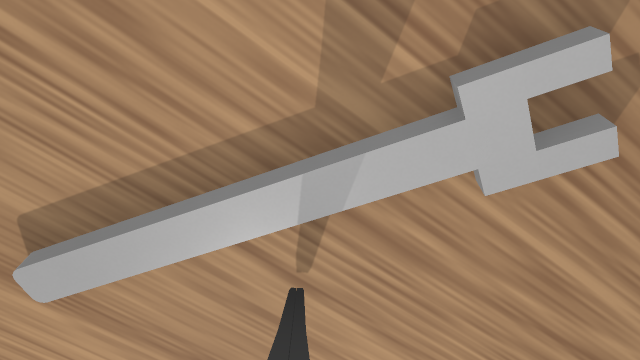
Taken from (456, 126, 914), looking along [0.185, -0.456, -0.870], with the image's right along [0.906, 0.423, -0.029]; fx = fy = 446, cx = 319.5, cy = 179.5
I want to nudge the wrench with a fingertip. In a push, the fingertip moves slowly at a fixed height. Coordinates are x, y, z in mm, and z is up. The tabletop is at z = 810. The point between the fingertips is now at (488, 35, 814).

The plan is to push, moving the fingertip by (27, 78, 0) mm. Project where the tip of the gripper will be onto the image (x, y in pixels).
(535, 109)

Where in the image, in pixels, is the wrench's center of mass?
(304, 191)

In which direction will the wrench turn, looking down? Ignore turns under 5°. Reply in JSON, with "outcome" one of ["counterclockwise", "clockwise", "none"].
{"outcome": "counterclockwise"}
